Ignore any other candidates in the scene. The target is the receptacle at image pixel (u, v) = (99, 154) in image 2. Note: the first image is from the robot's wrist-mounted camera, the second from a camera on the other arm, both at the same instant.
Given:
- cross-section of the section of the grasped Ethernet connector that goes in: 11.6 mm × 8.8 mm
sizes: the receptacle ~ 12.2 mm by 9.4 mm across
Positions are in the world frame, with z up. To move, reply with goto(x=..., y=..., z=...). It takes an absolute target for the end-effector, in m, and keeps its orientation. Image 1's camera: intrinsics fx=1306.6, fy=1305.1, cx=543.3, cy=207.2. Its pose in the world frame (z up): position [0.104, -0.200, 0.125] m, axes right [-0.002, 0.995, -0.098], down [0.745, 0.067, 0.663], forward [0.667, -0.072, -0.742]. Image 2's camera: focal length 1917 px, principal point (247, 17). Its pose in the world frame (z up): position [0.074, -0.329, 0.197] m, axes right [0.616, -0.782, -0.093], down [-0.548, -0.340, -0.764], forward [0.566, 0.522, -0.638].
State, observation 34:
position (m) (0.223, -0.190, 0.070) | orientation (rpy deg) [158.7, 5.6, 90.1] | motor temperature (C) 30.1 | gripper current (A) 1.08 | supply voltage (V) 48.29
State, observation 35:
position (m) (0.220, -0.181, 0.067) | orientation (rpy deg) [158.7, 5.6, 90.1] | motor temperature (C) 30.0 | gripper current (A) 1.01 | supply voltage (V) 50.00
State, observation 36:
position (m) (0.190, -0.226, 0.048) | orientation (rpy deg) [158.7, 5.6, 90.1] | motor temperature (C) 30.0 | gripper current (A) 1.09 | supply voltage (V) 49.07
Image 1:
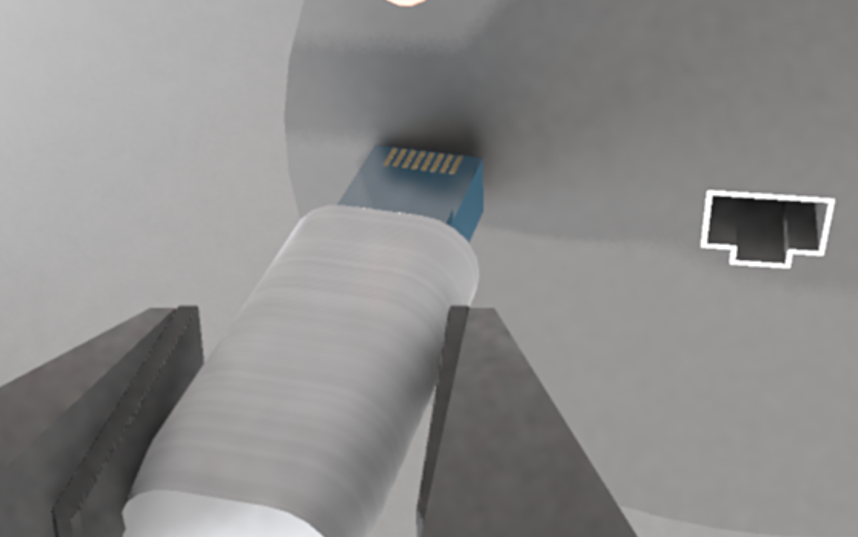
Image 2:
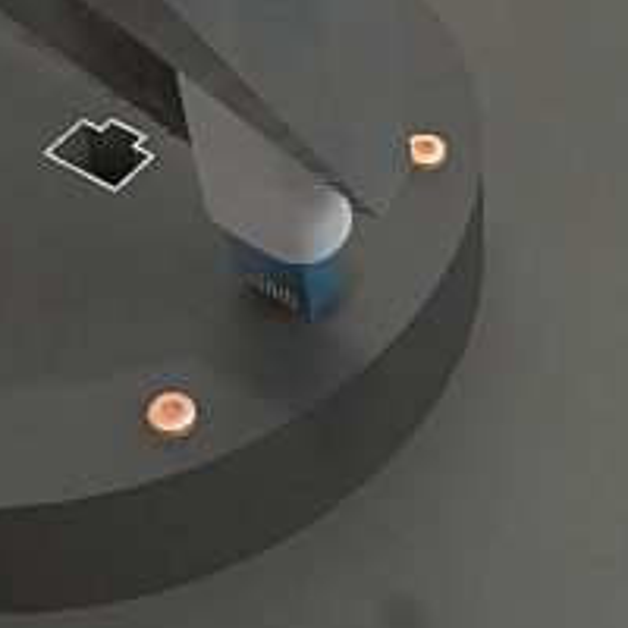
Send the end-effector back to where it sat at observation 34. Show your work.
Now at (0.190, -0.226, 0.048)
Move by (0.033, 0.036, 0.022)
x: 0.190 + 0.033 = 0.223
y: -0.226 + 0.036 = -0.190
z: 0.048 + 0.022 = 0.070
=> goto(x=0.223, y=-0.190, z=0.070)
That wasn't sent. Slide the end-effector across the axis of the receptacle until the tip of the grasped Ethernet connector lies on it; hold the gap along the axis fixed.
goto(x=0.194, y=-0.190, z=0.048)
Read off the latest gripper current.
1.09 A
